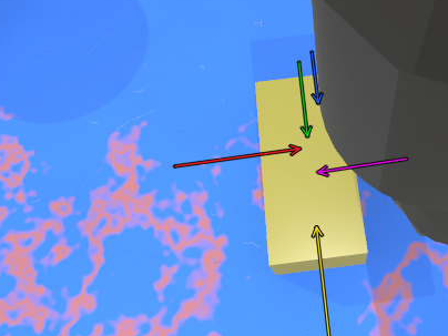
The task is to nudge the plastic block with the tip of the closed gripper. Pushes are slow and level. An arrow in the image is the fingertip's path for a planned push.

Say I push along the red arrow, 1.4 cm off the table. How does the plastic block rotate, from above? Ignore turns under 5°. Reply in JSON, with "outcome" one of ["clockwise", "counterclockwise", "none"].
{"outcome": "clockwise"}
